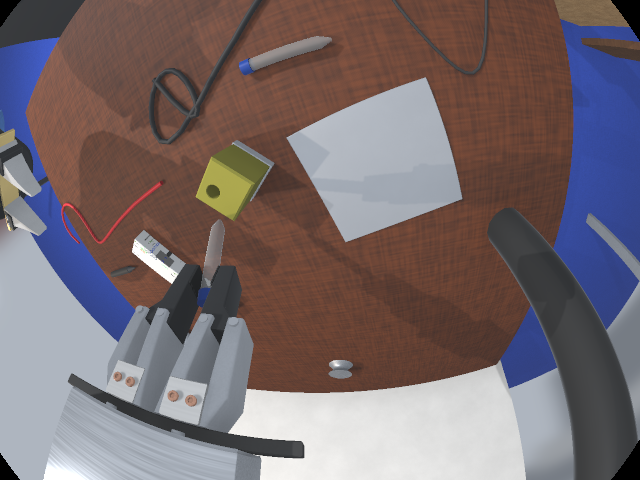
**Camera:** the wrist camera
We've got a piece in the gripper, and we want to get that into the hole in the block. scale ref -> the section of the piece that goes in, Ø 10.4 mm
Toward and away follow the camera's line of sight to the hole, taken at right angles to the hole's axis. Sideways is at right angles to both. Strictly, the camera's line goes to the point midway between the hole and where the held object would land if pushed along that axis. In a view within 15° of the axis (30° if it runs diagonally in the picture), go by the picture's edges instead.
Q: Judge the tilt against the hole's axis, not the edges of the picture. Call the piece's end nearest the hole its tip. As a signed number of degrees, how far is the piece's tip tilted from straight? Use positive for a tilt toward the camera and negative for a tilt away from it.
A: -2.1°
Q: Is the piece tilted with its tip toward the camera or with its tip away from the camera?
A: It's tilted 2.1° with its tip away from the camera.
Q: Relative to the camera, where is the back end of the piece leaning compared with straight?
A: Toward the camera
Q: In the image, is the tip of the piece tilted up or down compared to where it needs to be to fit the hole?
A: up
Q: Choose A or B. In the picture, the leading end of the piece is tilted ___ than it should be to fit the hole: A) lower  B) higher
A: B
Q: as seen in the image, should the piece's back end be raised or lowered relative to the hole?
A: it should be raised.
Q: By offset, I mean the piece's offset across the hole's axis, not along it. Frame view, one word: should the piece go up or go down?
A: up
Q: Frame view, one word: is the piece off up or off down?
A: down
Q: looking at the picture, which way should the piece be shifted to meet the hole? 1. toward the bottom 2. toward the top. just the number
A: 2
